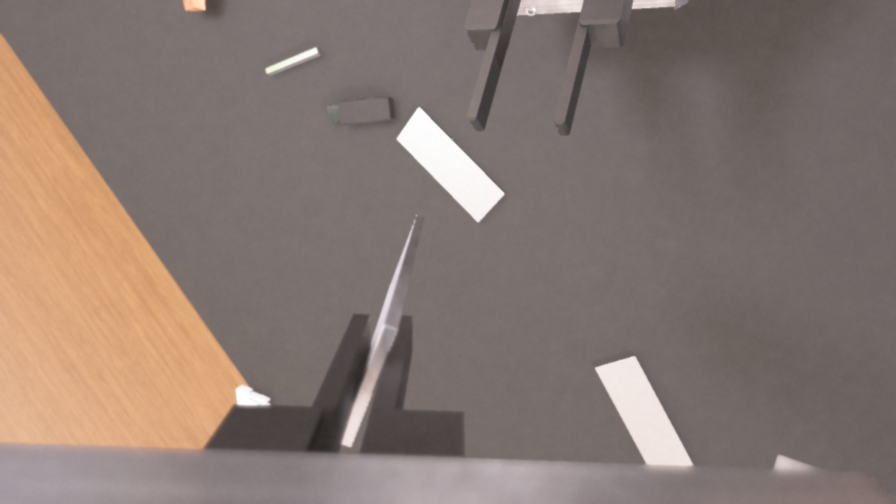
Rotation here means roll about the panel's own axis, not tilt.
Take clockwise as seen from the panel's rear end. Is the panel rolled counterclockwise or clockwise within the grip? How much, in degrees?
20° clockwise
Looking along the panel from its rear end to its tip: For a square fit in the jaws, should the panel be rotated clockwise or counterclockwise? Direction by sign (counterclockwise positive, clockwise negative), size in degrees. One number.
20
